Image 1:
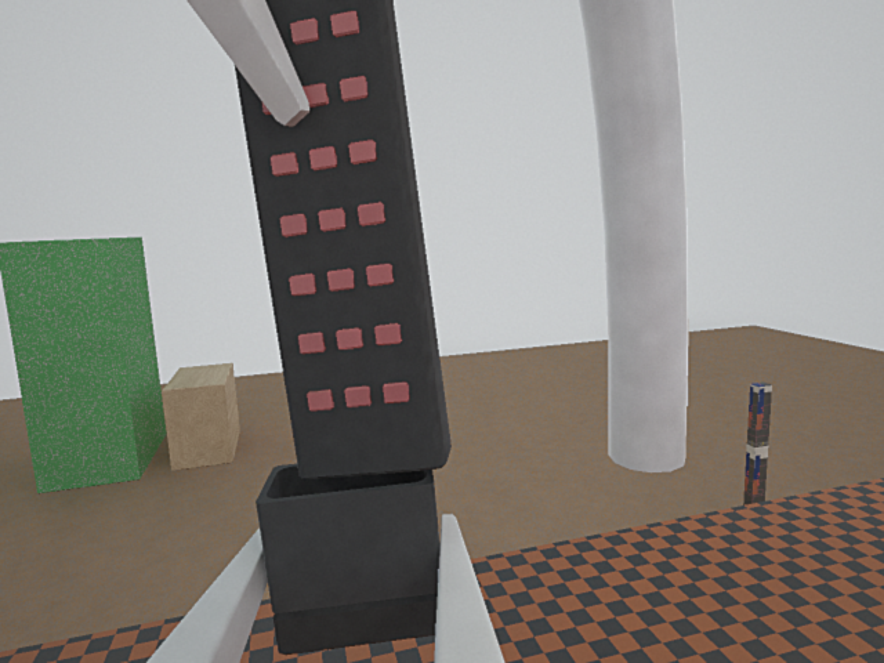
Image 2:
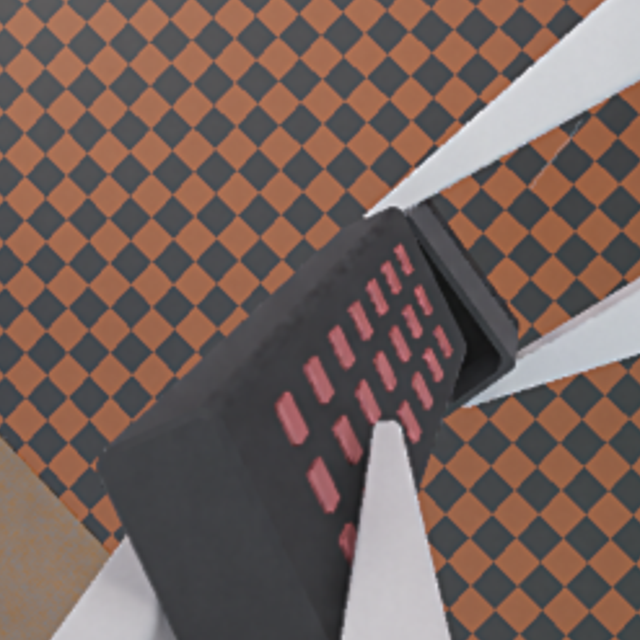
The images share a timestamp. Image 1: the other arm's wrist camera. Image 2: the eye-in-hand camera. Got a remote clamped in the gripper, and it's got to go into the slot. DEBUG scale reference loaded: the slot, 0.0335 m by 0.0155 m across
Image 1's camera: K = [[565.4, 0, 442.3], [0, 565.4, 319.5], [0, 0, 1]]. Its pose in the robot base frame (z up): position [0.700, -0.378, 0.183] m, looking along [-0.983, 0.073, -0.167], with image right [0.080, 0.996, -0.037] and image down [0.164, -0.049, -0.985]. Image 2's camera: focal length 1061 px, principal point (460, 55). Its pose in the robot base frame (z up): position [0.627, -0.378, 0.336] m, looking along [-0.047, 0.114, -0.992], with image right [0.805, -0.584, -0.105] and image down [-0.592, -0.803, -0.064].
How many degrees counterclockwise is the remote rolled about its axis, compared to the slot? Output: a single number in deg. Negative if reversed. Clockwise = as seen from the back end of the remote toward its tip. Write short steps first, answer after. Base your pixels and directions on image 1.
Across its tip, its midline runs from (311, 469) to (446, 457)
Matched to the slot, that would run from (308, 474) to (446, 453)
So it's rolled about 11° clockwise
Answer: -11
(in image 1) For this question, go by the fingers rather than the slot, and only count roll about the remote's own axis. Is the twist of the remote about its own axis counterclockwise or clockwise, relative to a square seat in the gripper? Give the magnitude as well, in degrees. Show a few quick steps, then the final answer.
Across its tip, its midline runs from (311, 469) to (446, 457)
Square in the fingers, that would run from (324, 459) to (437, 468)
So it's rolled about 22° counterclockwise
Answer: Counterclockwise, 22 degrees
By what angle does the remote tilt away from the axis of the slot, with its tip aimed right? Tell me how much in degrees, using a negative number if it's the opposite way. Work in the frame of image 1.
2
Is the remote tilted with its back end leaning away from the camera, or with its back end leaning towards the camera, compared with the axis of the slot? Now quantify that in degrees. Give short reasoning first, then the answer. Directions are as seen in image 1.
If it were straight, the remote would be seen about 67° from end-on
It's seen about 71° from end-on
Its back end leans 71 - 67 = 4° away from the camera, so its tip points towards the camera
Answer: Away, 4 degrees
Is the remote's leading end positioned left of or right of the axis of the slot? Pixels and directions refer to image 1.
Right
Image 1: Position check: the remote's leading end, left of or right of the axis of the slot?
Right
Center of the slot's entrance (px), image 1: (349, 474)
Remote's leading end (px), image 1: (377, 463)
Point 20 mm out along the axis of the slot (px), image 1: (338, 386)
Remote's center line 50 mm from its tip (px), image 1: (345, 236)
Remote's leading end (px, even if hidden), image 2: (402, 291)
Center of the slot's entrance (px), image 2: (424, 316)
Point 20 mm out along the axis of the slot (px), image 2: (411, 341)
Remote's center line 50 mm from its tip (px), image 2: (344, 383)
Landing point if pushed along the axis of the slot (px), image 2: (403, 289)
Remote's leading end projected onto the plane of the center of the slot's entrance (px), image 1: (378, 470)
